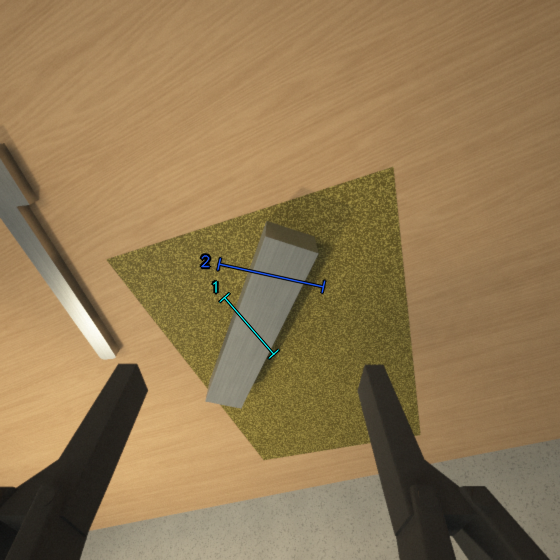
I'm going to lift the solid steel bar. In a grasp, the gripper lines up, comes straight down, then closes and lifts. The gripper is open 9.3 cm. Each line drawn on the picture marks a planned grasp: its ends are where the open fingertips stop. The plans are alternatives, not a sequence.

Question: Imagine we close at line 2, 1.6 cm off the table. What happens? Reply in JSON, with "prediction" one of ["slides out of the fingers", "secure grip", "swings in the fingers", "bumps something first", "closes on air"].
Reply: {"prediction": "swings in the fingers"}

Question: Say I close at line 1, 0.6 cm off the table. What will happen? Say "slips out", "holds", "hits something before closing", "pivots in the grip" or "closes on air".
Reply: slips out
